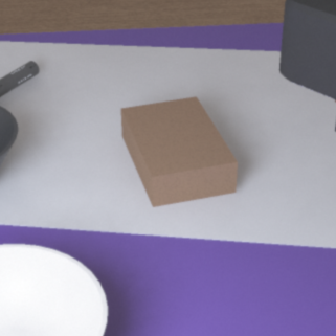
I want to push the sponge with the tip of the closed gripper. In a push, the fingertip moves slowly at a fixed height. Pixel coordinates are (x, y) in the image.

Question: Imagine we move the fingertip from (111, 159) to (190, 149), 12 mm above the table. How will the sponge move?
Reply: It slides along with almost no turn.
